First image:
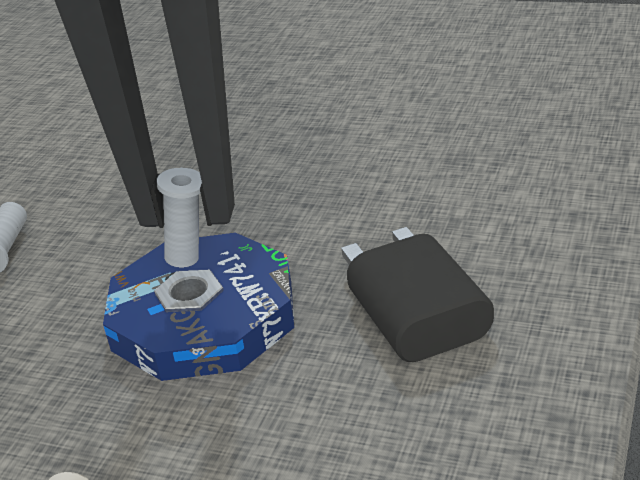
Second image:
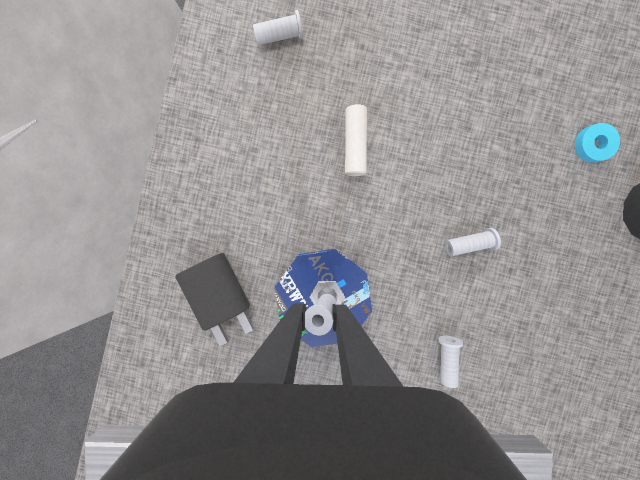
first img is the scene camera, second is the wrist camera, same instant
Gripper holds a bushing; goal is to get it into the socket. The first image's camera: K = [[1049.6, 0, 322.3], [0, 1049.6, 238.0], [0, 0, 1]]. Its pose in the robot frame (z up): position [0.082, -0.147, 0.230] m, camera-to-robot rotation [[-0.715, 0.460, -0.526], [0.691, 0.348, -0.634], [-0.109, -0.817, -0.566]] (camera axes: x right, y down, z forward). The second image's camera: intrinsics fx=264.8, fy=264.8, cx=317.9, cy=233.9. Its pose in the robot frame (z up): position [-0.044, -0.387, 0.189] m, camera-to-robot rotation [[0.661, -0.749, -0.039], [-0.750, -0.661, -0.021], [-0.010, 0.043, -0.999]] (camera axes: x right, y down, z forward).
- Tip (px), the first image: (181, 257)
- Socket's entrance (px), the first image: (188, 288)
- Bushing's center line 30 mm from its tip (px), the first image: (181, 189)
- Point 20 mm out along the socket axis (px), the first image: (178, 245)
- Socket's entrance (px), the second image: (327, 297)
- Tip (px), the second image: (327, 302)
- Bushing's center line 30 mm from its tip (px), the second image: (319, 318)
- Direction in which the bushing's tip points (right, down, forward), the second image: [0.19, -0.04, 0.98]
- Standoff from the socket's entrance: 14.9 mm
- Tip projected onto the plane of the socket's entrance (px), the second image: (326, 296)
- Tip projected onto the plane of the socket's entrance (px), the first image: (188, 288)

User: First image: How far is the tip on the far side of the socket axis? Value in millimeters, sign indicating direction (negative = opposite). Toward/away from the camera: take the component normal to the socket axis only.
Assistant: -0.5

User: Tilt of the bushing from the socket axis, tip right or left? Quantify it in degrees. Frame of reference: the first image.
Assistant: Left, 10.0°

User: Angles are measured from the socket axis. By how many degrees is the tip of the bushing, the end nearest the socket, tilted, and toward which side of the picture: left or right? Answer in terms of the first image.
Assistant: 10.0° to the left

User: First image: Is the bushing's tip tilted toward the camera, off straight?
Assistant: No.
